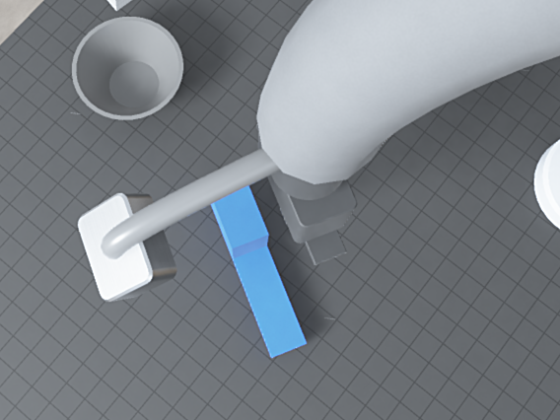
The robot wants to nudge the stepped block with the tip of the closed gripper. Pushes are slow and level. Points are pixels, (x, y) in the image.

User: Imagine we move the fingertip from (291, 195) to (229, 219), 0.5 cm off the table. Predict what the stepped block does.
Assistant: It slides, and turns counterclockwise by about 15° (seen from above).
